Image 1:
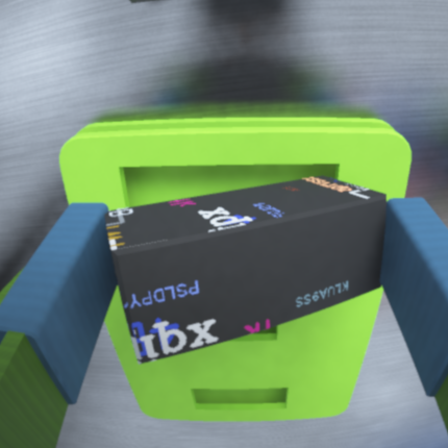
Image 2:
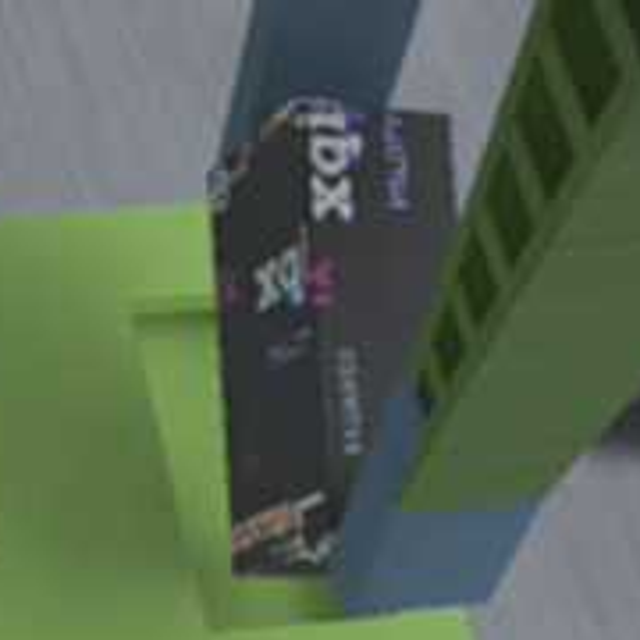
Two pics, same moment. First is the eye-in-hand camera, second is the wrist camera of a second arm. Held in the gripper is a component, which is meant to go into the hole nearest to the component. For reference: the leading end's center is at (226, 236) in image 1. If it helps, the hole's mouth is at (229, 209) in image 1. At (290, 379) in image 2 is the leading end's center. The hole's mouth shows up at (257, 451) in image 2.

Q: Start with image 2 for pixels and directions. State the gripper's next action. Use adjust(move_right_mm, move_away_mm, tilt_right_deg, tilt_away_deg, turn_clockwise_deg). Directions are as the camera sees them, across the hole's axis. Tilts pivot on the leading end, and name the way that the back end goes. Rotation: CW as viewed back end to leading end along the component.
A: adjust(-1.3, -0.7, -22, 16, 0)
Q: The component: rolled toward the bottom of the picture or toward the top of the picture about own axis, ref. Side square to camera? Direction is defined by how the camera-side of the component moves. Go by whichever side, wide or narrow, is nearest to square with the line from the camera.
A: up
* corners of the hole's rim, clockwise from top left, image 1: (118, 166), (339, 163), (330, 246), (133, 248)
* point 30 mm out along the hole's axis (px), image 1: (224, 276)
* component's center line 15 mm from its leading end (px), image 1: (251, 257)
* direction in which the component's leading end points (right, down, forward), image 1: [-0.44, -0.19, 0.88]
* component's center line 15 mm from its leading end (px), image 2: (345, 347)
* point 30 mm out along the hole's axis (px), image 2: (302, 312)
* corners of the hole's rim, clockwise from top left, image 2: (128, 299), (303, 286), (398, 616), (207, 633)
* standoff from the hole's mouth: 16 mm
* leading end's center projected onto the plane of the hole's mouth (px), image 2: (267, 450)
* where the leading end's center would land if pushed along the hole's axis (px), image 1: (228, 204)
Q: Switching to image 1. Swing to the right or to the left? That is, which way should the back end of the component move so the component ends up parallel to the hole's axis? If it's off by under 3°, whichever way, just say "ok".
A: left
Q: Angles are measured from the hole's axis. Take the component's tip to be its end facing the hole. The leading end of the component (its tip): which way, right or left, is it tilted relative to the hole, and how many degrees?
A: Left, 22°
